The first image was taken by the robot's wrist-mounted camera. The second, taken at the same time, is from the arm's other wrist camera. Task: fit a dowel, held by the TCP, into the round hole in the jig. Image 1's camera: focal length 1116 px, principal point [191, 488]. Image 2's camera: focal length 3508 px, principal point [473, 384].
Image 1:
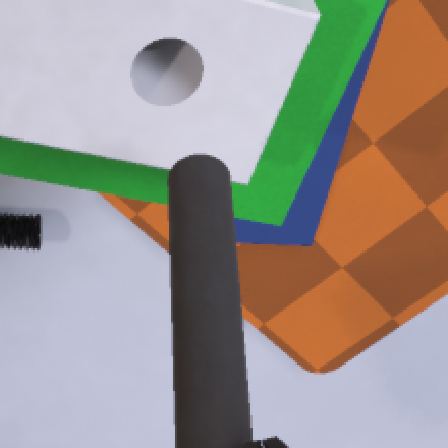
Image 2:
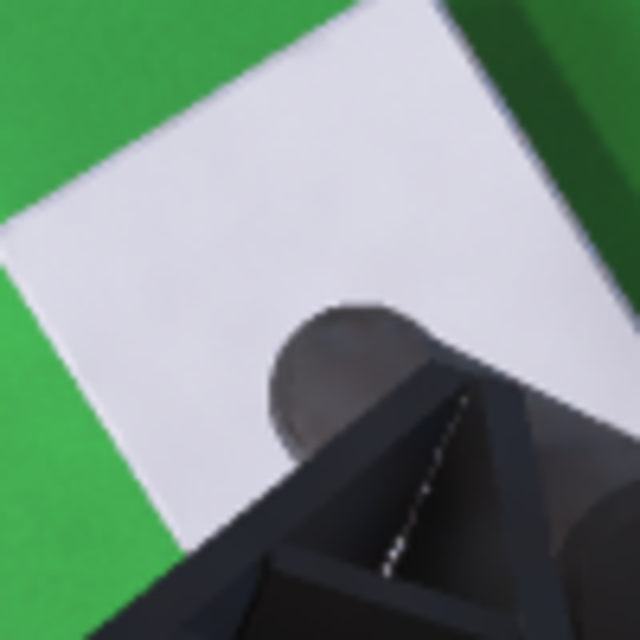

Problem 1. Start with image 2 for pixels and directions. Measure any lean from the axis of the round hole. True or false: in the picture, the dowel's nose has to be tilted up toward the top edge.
False
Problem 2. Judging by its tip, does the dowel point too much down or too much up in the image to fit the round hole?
up
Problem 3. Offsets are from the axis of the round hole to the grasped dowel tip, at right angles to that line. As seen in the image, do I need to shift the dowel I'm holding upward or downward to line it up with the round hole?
downward
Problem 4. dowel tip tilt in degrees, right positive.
-8
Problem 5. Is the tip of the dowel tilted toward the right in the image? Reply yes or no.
no
